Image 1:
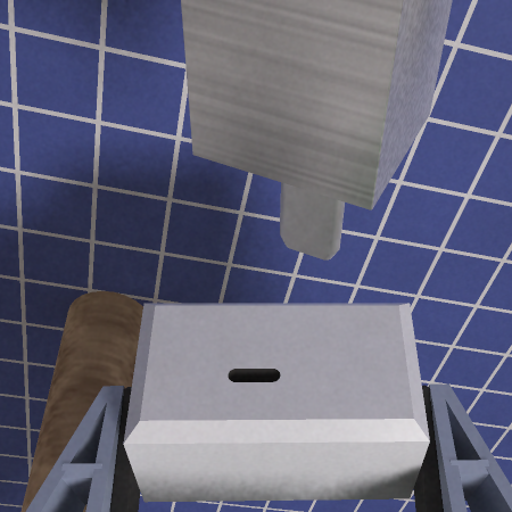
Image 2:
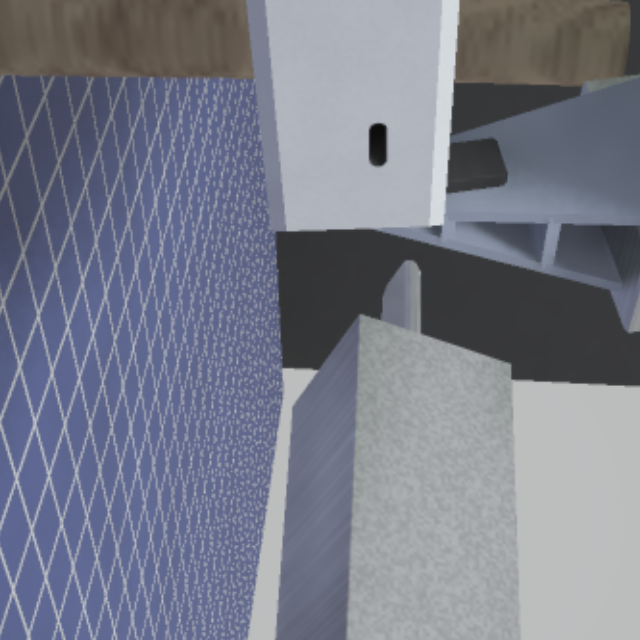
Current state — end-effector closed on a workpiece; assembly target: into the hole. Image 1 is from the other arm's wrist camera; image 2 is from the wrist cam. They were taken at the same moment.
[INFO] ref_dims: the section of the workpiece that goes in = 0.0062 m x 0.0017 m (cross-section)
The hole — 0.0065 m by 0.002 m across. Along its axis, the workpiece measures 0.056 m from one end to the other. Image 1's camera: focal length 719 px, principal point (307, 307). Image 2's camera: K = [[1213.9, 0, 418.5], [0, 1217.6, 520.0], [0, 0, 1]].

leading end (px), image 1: (308, 249)
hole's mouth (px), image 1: (254, 375)
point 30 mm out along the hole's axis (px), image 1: (245, 197)
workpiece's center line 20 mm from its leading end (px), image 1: (322, 59)
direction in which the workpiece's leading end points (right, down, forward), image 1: [-0.05, 0.68, 0.73]
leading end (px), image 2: (401, 276)
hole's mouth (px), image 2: (378, 145)
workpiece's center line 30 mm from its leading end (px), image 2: (395, 543)
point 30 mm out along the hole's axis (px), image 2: (395, 363)
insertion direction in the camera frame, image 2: [-0.07, -0.88, 0.48]
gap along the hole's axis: 24 mm
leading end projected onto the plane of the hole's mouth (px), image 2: (386, 103)
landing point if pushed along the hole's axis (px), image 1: (302, 380)
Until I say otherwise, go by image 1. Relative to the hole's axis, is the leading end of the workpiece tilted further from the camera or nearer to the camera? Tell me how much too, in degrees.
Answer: nearer, 5°
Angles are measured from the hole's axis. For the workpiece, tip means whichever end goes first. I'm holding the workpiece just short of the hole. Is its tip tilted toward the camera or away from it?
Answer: Toward the camera.
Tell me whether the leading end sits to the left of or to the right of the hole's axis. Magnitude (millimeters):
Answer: right, 6 mm
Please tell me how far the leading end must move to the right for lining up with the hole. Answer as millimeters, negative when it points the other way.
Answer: -6
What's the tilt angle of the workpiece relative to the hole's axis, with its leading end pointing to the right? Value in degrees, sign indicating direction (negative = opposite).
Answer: -1
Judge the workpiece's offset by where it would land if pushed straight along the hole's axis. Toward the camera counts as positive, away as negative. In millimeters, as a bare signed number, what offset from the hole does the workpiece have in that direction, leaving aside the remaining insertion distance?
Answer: 1
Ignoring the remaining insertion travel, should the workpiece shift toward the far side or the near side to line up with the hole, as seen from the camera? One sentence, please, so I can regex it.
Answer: It should shift toward the far side.
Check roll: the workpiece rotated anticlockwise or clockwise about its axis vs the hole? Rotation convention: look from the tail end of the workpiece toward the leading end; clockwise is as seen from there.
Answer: clockwise
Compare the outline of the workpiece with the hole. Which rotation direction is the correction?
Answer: Counterclockwise
